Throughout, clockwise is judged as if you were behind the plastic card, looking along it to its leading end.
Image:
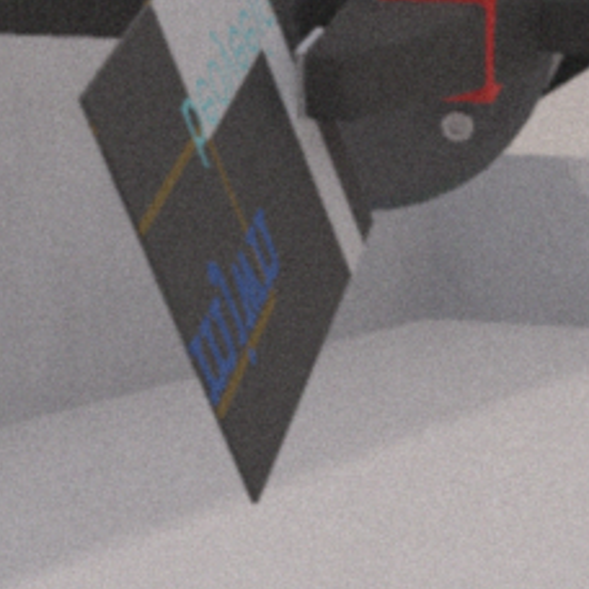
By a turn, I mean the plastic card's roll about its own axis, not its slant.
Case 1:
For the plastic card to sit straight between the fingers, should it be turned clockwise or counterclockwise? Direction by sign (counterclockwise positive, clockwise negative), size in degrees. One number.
+18
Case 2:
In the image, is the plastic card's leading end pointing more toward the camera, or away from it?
Toward
